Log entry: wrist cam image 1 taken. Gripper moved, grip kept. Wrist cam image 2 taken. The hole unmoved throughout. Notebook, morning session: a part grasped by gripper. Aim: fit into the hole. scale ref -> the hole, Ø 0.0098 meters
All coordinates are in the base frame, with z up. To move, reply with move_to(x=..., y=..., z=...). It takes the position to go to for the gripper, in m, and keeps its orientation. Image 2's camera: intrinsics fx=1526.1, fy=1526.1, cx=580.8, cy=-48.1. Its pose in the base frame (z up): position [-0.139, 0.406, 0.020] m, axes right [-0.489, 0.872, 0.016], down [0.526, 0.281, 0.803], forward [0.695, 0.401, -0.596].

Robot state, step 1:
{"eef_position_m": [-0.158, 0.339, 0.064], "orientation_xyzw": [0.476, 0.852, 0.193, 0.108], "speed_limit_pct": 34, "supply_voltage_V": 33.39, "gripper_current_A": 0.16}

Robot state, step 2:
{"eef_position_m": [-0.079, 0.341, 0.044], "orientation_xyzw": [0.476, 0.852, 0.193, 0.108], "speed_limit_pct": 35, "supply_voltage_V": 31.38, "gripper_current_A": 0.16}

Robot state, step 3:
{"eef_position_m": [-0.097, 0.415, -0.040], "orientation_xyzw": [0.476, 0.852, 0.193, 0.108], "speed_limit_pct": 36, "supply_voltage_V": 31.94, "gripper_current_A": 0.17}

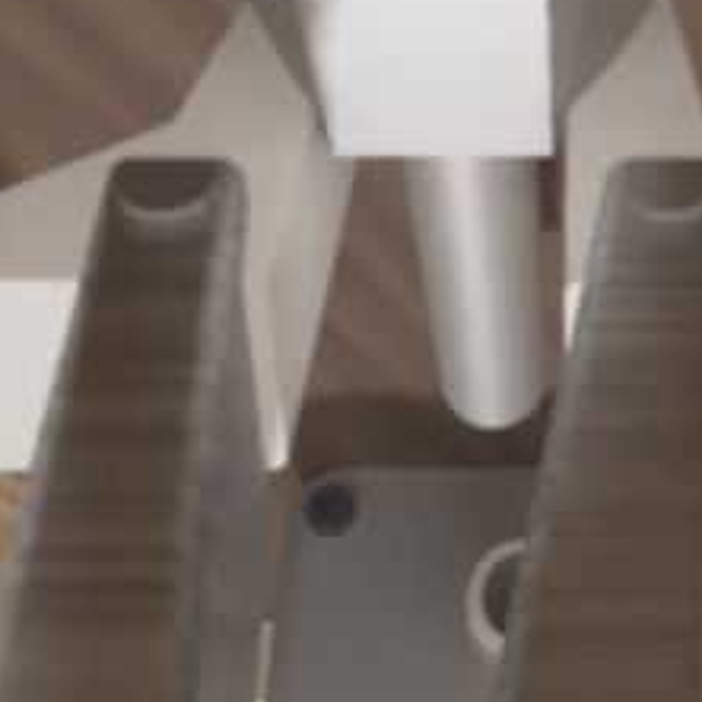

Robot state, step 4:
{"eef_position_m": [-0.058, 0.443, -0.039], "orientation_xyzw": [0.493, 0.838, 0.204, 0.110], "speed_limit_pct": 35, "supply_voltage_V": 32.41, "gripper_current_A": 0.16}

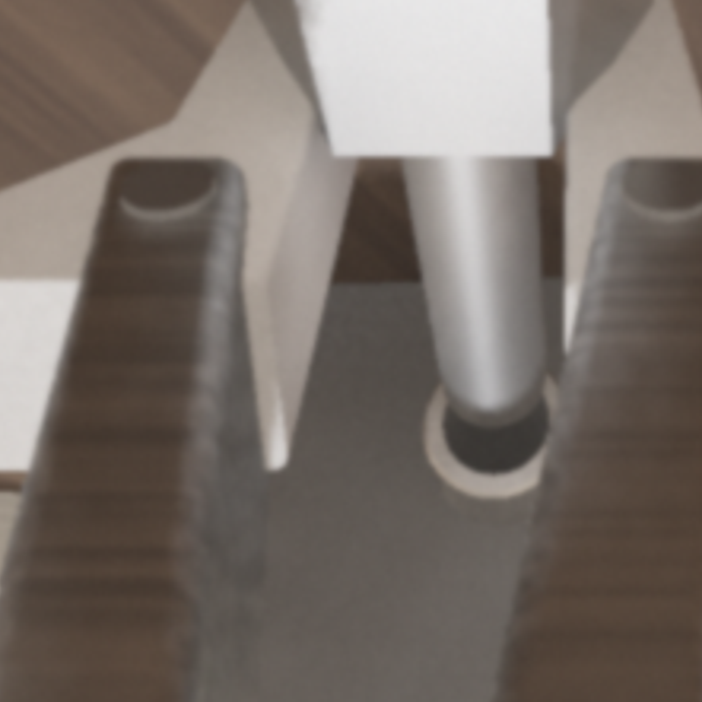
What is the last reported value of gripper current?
0.16 A

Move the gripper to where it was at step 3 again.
move_to(x=-0.097, y=0.415, z=-0.040)

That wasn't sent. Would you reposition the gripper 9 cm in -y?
move_to(x=-0.058, y=0.353, z=-0.039)
